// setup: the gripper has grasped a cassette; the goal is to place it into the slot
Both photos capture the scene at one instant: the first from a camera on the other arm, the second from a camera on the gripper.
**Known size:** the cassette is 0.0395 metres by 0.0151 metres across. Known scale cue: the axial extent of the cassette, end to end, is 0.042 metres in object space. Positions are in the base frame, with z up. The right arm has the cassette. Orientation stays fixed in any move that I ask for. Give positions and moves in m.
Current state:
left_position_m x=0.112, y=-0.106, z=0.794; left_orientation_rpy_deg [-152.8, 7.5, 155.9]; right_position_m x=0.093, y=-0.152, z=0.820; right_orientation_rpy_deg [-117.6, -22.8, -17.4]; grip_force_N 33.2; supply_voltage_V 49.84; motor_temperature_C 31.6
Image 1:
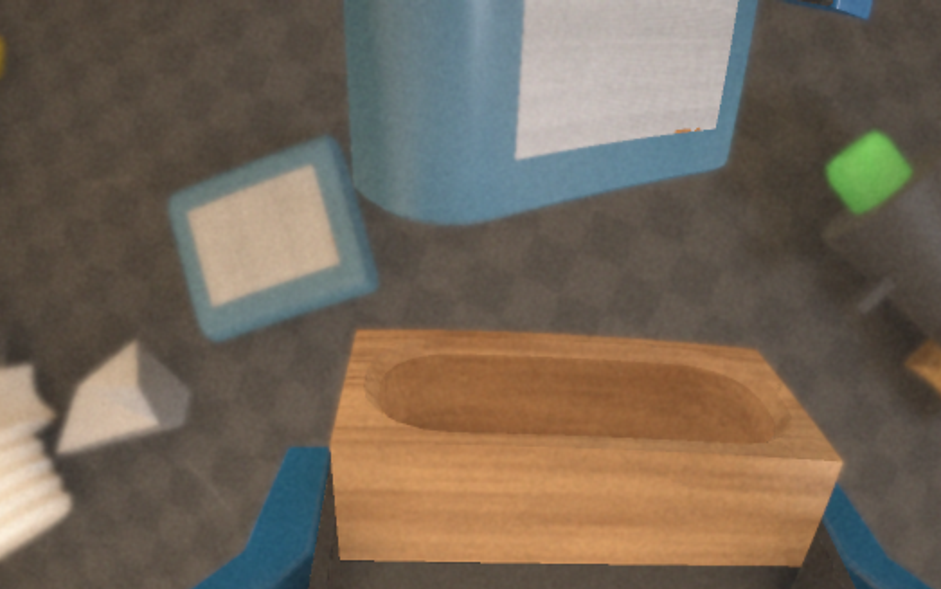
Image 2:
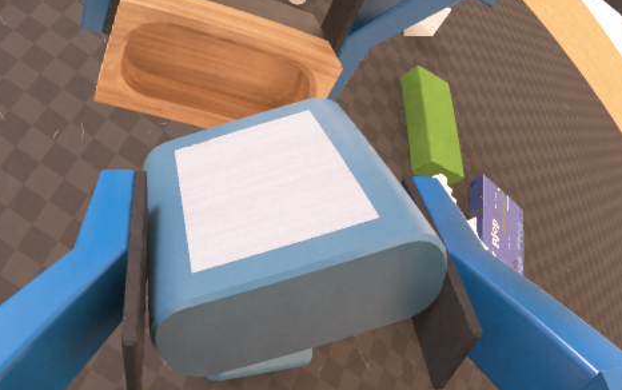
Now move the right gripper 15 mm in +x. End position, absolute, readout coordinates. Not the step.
x=0.108, y=-0.152, z=0.820
